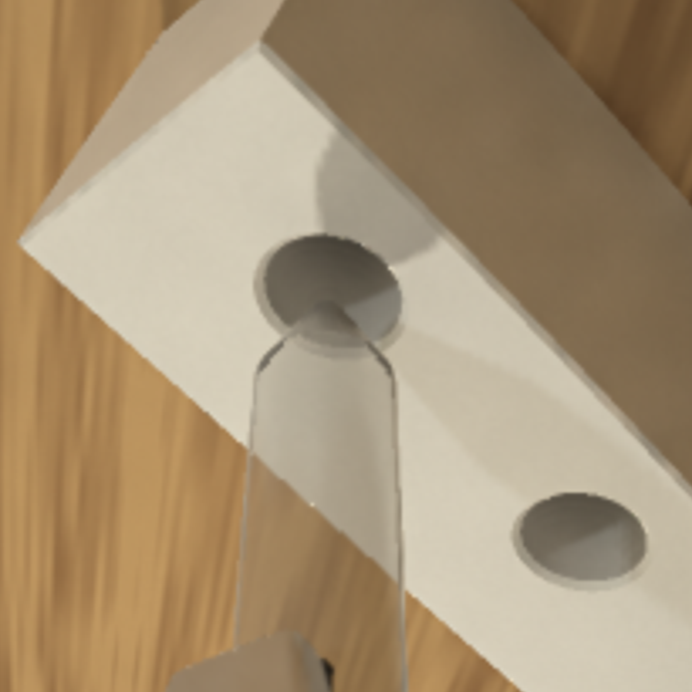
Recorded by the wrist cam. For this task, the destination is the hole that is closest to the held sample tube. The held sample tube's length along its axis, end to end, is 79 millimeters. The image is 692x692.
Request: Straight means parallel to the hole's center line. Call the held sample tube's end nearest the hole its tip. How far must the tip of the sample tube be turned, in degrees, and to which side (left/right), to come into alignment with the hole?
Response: 12 degrees, right
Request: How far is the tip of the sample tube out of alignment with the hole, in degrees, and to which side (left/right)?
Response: 12 degrees, left
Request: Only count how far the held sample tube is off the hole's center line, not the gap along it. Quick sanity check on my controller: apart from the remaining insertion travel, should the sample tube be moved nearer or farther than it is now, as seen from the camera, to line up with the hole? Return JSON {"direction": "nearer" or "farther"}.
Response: {"direction": "farther"}
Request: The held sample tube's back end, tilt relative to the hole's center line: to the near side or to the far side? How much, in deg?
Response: 8° to the near side
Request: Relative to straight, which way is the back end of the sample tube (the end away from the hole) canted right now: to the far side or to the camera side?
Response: Camera side
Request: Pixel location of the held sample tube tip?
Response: (326,313)
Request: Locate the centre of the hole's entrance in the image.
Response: (330,298)
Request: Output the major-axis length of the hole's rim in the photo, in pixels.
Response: 143
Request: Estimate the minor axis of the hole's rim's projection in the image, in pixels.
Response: 107
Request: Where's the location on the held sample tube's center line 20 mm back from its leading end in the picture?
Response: (323,459)
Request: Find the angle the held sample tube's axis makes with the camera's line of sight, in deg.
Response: 35
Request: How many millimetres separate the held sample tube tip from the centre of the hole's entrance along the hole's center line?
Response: 3.4 mm
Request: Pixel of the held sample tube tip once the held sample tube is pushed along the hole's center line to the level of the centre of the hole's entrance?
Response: (335,290)
